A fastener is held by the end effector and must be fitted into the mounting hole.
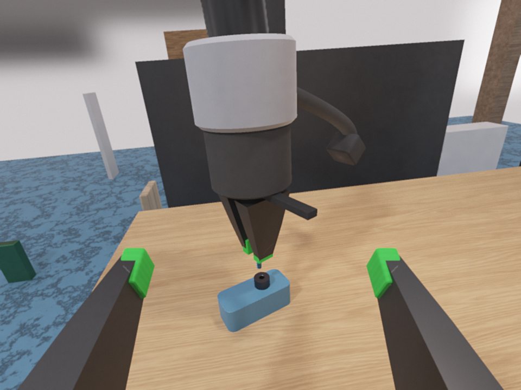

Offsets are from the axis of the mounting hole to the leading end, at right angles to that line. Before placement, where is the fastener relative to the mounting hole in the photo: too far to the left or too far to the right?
It's too far to the left.

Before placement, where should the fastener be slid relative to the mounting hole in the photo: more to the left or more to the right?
It should be slid more to the right.

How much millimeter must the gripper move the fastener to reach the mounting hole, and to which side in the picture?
1.6 mm to the right
